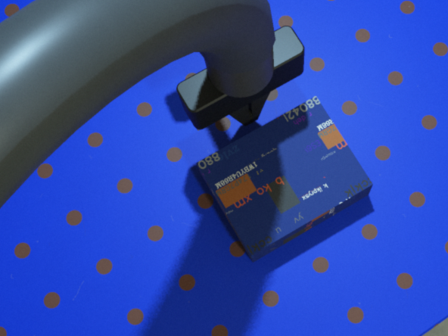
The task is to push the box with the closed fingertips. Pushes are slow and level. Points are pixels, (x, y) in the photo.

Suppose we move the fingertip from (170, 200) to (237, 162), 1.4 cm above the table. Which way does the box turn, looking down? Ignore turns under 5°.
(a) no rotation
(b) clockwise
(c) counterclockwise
b

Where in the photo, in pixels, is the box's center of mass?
(284, 179)
